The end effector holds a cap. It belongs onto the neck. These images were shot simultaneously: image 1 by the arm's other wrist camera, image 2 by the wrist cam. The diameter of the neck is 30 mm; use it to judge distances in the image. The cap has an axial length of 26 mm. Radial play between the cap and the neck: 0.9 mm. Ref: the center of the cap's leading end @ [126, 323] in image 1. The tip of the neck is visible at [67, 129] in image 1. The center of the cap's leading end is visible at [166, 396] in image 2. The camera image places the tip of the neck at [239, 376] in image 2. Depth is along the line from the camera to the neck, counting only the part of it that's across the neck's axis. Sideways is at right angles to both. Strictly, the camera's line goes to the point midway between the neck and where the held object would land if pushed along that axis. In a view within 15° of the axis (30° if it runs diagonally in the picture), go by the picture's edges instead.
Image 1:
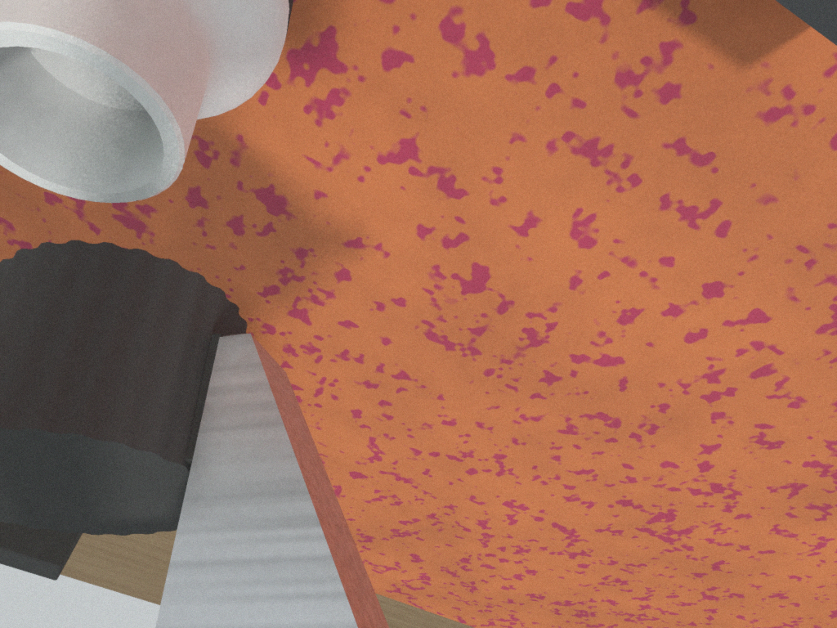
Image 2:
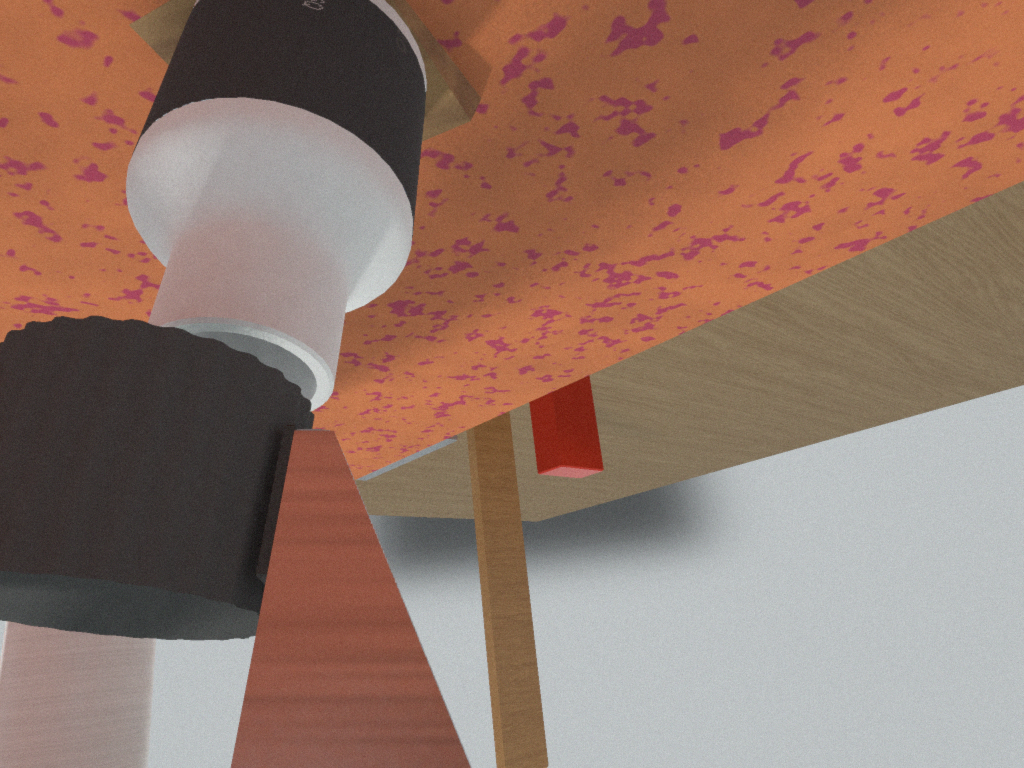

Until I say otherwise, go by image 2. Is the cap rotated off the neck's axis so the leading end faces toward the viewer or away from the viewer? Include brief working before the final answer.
If it were straight, the cap would be seen about 62° from end-on
It's seen about 67° from end-on
Its rear end leans 67 - 62 = 5° away from the viewer, so its leading end points toward the viewer
Answer: Toward
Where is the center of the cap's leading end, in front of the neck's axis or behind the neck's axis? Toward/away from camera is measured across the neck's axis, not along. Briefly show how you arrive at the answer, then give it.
Image 2: leading end at [166, 396], neck at [239, 376]
Image 1: leading end at [126, 323], neck at [67, 129]
Let g be the gap along the axis, d the offset away from image 2's camera, and s the offset to the right in image 2
s ≈ -8.5 mm
In image 2 it looks 4.2 mm out along the axis: 0.86 g + 0.51 d + 0.02 s = 4.2
In image 1 it looks 22.4 mm out along the axis: 0.75 g - 0.59 d + 0.3 s = 22.4
Solving: g = 17.2 mm, d = -20.4 mm
Answer: In front
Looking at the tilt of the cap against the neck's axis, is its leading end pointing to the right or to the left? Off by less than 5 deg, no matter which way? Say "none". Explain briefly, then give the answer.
Leading end at [166, 396]
20 mm back along its center line: [118, 556]
If it were straight, that would be at [119, 552]
The difference has a component of 0.4 px to the left
At about 10.09 px/mm, that's 0.4 / 10.09 = 0.0 mm
Its rear end leans asin(0.0 / 20) = 0° that way
Answer: none
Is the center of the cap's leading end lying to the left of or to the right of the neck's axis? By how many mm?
Left, 8.5 mm
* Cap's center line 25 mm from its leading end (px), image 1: [72, 484]
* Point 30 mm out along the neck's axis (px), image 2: [196, 556]
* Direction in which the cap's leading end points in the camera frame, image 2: [0.04, -0.88, 0.47]
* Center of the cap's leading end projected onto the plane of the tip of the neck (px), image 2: [198, 287]
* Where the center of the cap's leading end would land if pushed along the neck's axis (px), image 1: [153, 234]
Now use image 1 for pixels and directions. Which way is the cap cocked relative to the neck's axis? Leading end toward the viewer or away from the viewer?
Away
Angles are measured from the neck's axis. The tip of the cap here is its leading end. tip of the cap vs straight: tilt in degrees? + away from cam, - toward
+4°
